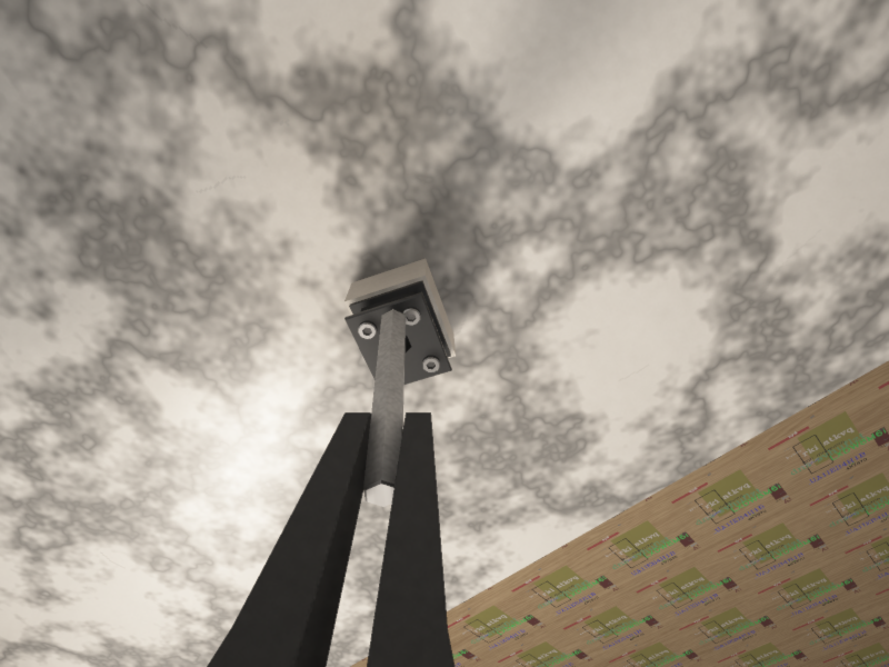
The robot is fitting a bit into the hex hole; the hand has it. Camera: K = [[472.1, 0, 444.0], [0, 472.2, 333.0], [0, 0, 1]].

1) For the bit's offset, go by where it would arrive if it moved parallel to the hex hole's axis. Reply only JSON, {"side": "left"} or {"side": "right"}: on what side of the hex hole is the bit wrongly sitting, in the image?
{"side": "left"}
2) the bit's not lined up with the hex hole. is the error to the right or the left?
to the left
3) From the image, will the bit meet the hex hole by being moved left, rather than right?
No
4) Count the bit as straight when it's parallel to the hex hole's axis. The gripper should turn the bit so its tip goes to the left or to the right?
So the tip goes to the right.
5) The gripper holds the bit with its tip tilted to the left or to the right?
The tip is tilted to the left.
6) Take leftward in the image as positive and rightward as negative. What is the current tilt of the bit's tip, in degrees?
2°
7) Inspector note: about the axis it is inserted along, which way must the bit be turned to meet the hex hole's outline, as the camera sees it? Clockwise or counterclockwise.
counterclockwise
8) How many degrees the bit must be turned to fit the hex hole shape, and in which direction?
19° counterclockwise
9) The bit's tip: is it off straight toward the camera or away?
Toward, by 5°.
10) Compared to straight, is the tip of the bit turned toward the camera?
Yes
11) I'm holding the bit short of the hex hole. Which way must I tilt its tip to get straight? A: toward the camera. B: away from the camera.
B
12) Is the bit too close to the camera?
Yes.
